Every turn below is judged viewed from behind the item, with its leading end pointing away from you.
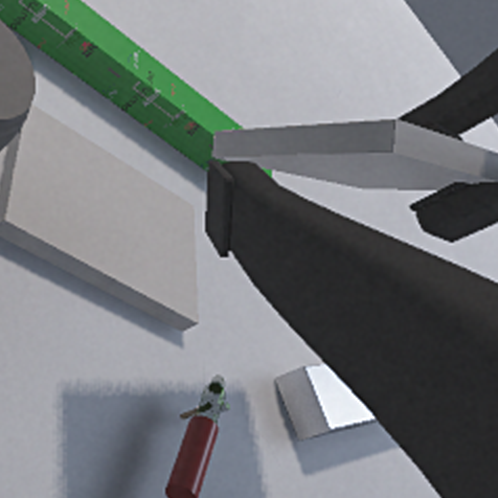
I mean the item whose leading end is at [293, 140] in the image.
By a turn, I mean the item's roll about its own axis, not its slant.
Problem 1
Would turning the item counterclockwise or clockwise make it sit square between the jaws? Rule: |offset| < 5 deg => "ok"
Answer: Clockwise
